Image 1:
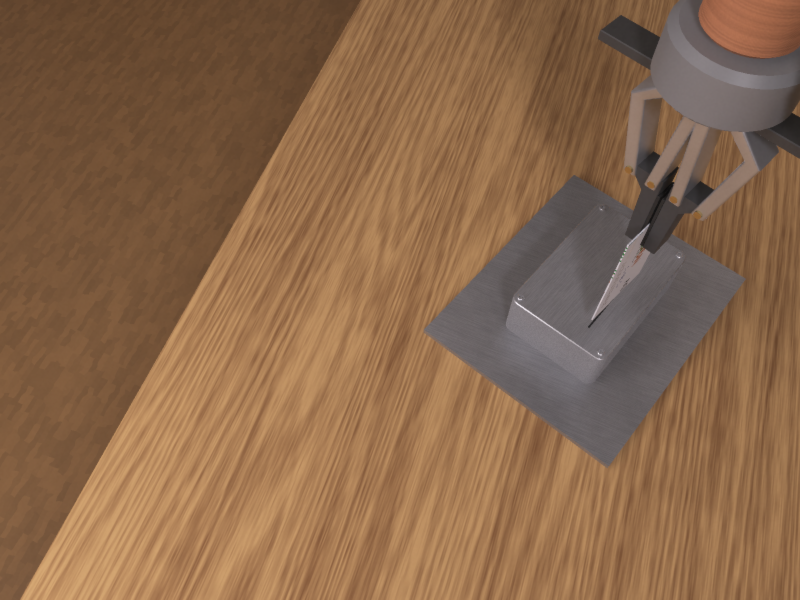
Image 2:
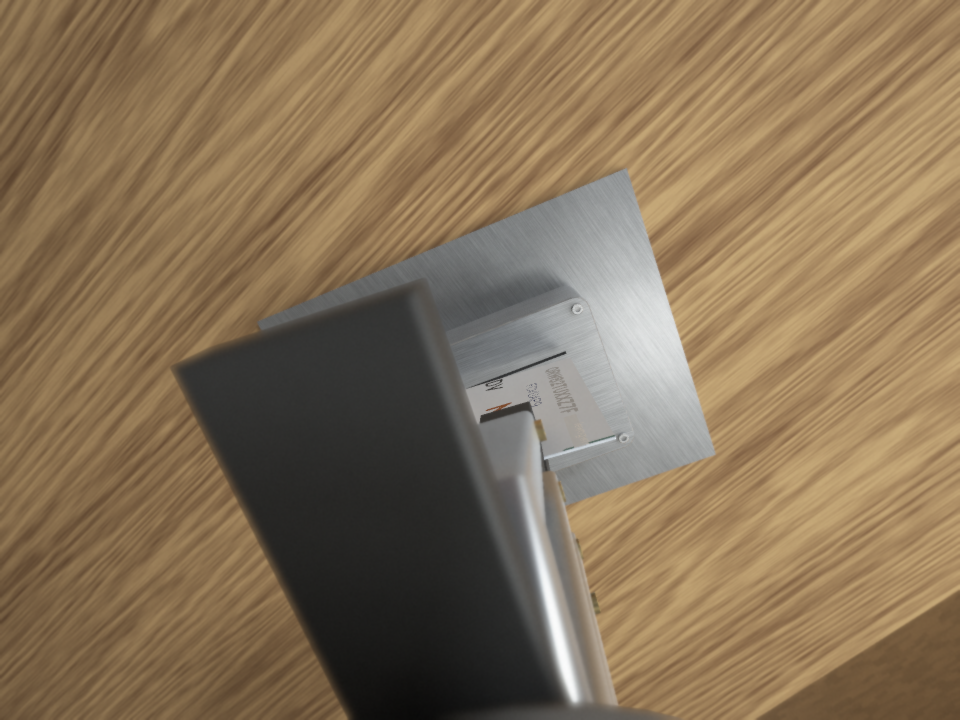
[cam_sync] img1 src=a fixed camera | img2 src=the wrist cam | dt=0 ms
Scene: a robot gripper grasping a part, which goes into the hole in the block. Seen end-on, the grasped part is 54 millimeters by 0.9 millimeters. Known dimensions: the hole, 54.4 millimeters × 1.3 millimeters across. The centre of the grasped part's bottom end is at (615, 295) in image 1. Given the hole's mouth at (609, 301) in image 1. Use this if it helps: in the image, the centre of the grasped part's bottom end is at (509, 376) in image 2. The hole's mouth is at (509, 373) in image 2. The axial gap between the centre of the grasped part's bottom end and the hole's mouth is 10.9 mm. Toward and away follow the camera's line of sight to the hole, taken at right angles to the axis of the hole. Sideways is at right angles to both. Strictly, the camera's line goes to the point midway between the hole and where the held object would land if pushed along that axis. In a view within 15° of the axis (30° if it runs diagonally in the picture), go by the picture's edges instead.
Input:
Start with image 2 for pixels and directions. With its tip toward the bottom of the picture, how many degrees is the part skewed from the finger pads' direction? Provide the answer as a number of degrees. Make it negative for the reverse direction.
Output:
1
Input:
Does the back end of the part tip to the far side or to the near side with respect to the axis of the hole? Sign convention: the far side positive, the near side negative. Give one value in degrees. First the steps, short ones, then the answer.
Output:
Tip at (509, 376)
30 mm back along its center line: (512, 399)
If it were straight, that would be at (511, 400)
The difference has a component of 0.9 px to the near side
At about 2.5 px/mm, that's 0.9 / 2.5 = 0.4 mm
Its back end leans asin(0.4 / 30) = 1° that way, so its tip points to the far side
Answer: -1
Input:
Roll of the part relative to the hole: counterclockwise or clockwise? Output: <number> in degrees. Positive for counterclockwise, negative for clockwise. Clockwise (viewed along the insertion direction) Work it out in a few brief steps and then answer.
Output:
Across its tip, its midline runs from (453, 393) to (567, 359)
Matched to the hole, that would run from (455, 397) to (565, 355)
So it's rolled about 4° clockwise
Answer: -4
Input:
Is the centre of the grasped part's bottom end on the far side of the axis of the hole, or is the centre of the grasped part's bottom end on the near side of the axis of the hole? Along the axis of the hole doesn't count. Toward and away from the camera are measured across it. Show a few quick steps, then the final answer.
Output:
Image 2: tip at (509, 376), hole at (509, 373)
Image 1: tip at (615, 295), hole at (609, 301)
Let g be the gap along the axis, d the offset away from image 2's camera, and s the offset to the right in image 2
s ≈ 0.2 mm
In image 2 it looks 1.2 mm out along the axis: 0.29 g + 0.96 d = 1.2
In image 1 it looks 5.5 mm out along the axis: 0.59 g + 0.37 d - 0.72 s = 5.5
Solving: g = 10.8 mm, d = -2.0 mm
Answer: Near side
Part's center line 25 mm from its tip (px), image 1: (626, 275)
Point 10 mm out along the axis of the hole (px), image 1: (613, 294)
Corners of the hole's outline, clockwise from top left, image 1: (628, 277), (630, 278), (590, 327), (588, 326)
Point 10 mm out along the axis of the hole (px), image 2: (509, 380)
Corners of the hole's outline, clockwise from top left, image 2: (455, 392), (563, 351), (564, 354), (456, 395)
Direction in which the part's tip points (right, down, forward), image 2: [0.01, -0.27, 0.96]
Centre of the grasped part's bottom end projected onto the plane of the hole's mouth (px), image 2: (509, 369)
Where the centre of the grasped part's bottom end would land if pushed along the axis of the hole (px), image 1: (611, 304)
